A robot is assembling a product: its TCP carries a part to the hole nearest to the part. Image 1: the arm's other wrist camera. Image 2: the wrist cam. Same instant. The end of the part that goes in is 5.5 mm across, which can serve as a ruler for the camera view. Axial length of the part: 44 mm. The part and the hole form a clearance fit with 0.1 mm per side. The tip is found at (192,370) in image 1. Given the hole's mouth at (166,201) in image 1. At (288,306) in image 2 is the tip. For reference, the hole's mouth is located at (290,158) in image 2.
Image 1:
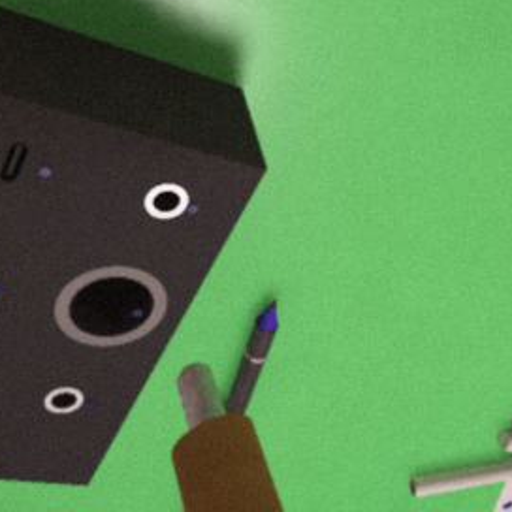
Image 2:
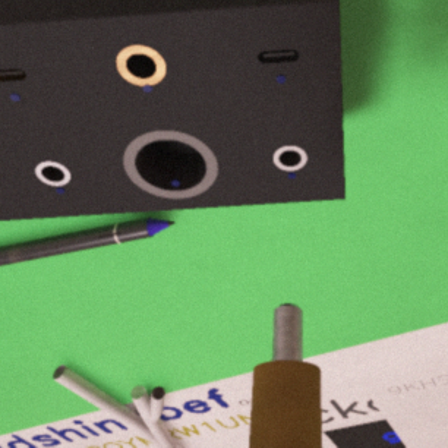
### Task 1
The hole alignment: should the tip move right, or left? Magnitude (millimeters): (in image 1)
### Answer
Left, 1.5 mm

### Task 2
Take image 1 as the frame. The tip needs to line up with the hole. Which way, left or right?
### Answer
Left

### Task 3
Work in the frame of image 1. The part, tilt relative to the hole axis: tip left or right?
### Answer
Left

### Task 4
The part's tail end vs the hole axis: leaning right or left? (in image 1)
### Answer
Right

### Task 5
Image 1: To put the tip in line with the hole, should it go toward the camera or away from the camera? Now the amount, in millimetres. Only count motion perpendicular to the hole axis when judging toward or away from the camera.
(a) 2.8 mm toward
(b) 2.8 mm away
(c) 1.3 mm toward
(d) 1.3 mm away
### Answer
c

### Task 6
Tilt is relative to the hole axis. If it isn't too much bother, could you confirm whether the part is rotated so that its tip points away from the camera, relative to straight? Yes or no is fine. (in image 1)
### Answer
No

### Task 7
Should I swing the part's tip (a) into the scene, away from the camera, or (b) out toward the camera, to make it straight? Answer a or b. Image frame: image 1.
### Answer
a
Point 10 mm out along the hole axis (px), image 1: (169,235)
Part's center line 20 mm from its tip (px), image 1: (232,506)
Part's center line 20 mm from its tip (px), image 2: (285,429)
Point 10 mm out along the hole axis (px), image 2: (290,188)
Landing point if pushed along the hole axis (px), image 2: (288,164)
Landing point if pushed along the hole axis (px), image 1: (174,205)

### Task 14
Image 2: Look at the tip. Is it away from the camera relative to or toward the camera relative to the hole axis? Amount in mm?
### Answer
Away, 2.0 mm

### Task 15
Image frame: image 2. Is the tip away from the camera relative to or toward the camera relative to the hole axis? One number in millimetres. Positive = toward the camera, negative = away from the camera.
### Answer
-2.0
